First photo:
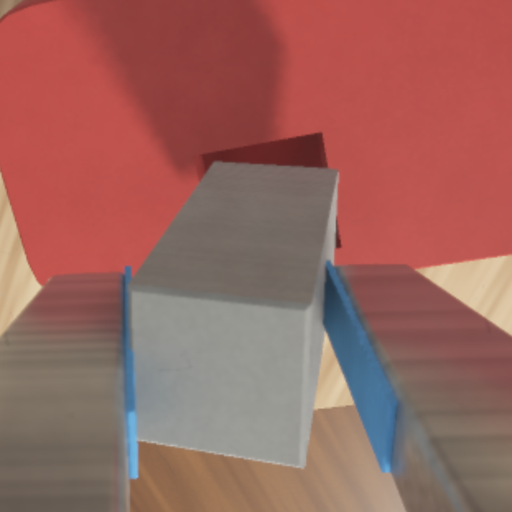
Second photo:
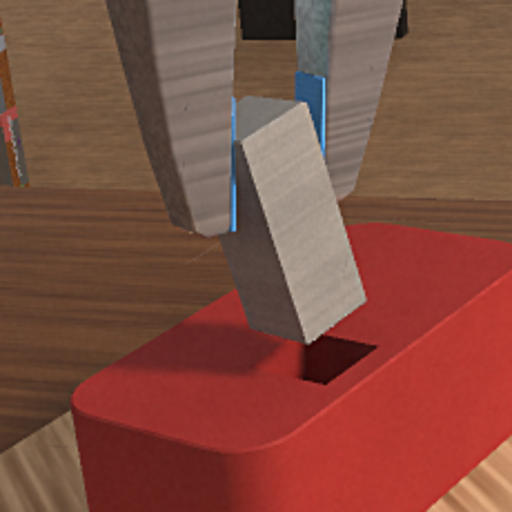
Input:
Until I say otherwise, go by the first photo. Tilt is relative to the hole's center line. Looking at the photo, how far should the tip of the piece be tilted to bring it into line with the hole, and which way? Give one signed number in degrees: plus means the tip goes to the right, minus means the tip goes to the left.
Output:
-9.8°
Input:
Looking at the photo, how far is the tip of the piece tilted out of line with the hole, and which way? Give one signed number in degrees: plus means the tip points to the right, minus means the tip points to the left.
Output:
9.8°
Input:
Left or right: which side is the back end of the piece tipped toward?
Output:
Left
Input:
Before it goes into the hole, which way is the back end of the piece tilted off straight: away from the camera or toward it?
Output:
The back end is tilted 5.6° toward the camera.
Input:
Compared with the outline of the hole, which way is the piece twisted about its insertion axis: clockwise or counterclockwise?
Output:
It's twisted clockwise.
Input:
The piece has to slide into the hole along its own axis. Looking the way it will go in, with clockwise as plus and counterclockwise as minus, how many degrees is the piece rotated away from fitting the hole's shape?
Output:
+11.3°
